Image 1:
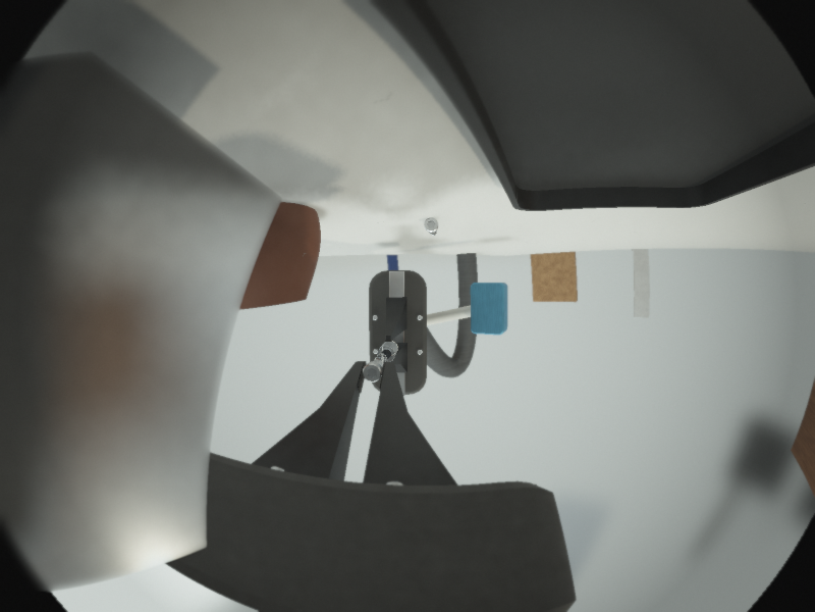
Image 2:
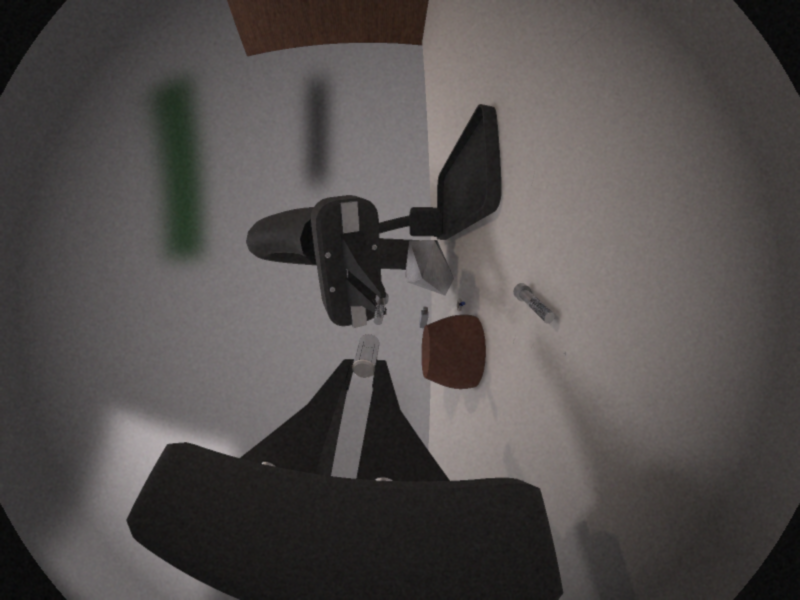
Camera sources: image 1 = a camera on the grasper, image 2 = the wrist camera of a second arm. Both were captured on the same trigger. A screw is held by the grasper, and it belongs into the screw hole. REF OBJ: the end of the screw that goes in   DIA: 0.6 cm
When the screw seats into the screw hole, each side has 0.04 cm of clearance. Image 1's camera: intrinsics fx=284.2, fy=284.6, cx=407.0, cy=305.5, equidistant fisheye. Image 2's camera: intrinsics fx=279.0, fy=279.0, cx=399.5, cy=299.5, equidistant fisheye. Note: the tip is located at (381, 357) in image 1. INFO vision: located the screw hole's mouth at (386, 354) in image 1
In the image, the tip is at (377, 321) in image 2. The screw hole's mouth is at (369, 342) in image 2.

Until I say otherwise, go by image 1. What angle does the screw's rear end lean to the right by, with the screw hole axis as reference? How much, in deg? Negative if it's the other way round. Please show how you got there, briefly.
Tip at (381, 357)
30 mm back along its center line: (373, 371)
If it were straight, that would be at (373, 371)
The difference has a component of 0.0 px to the right
At about 2.02 px/mm, that's 0.0 / 2.02 = 0.0 mm
Its rear end leans asin(0.0 / 30) = 0° that way
So: 0
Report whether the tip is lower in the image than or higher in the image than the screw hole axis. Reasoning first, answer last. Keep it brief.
Tip at (381, 357), screw hole at (386, 354)
Gap along the axis ≈ 21.9 mm
Pushed straight in, it lands at (386, 350)
Its miss has a component of 3.7 px toward the top of the picture
Scale that way ≈ 1.47 px/mm
Offset = 3.7 / 1.47 = 2.5 mm
So: higher
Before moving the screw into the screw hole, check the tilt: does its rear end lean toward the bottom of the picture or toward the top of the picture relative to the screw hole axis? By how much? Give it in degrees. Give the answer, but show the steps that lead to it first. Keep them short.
Tip at (381, 357)
30 mm back along its center line: (373, 371)
If it were straight, that would be at (373, 371)
The difference has a component of 0.0 px toward the bottom of the picture
At about 1.97 px/mm, that's 0.0 / 1.97 = 0.0 mm
Its rear end leans asin(0.0 / 30) = 0° that way
So: 0 degrees
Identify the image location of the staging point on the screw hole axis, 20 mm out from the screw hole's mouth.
(381, 361)
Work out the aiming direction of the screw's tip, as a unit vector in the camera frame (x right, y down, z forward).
[0.05, -0.04, 1.00]
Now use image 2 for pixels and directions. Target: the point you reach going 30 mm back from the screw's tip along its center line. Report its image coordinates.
(382, 298)
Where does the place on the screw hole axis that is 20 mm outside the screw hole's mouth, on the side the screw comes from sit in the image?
(373, 323)
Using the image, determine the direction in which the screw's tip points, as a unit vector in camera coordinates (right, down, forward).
[-0.04, 0.47, -0.88]
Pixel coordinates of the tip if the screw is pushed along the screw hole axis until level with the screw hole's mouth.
(373, 342)
